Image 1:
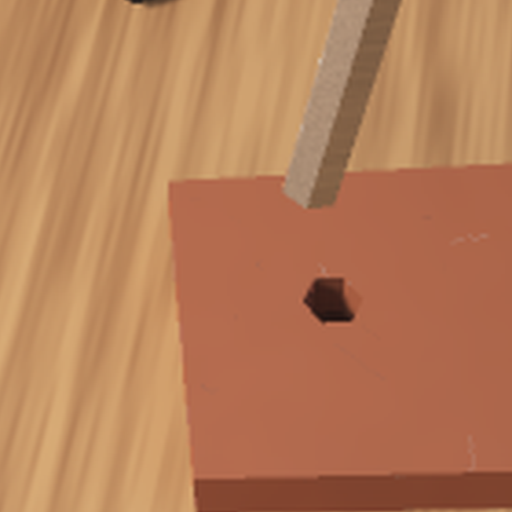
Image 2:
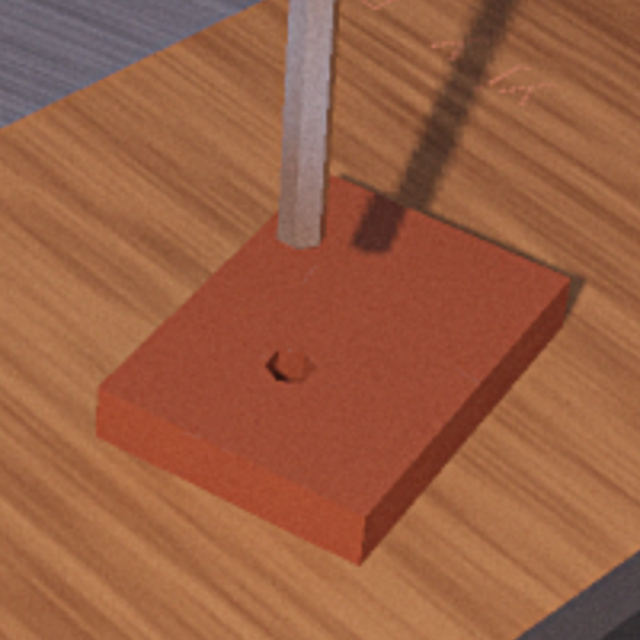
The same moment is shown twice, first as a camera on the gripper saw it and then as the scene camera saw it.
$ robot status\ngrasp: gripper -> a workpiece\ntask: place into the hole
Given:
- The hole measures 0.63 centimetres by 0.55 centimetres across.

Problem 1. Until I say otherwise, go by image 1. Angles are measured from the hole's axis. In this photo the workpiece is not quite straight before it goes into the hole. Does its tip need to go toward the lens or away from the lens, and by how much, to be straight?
Away from the lens, 10°
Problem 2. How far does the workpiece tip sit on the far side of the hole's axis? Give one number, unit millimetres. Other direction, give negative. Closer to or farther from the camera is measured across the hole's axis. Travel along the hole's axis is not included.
-3
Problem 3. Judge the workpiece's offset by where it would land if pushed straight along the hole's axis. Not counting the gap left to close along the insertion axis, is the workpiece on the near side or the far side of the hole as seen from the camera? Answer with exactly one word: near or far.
near
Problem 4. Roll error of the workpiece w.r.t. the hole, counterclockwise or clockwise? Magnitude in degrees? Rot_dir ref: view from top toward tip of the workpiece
Counterclockwise, 15°
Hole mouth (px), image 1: [332, 300]
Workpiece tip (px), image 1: [309, 191]
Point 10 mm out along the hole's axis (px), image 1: [336, 248]
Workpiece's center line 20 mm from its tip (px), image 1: [357, 39]
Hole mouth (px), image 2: [290, 366]
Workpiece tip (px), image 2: [301, 240]
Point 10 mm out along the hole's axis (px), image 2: [295, 304]
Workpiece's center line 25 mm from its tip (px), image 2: [312, 35]
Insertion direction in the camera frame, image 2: [-0.06, 0.76, 0.65]
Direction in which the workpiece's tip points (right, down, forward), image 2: [-0.05, 0.89, 0.45]
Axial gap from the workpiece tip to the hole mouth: 23 mm
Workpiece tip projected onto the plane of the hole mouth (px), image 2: [289, 389]
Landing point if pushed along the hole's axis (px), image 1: [302, 317]
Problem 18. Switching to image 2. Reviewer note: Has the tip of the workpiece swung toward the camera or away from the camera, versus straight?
The tip has swung 14° toward the camera.
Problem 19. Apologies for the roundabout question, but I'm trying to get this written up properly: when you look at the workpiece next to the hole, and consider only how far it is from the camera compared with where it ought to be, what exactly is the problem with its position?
It's too close to the camera
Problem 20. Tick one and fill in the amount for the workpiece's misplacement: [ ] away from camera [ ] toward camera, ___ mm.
Toward camera, 4 mm
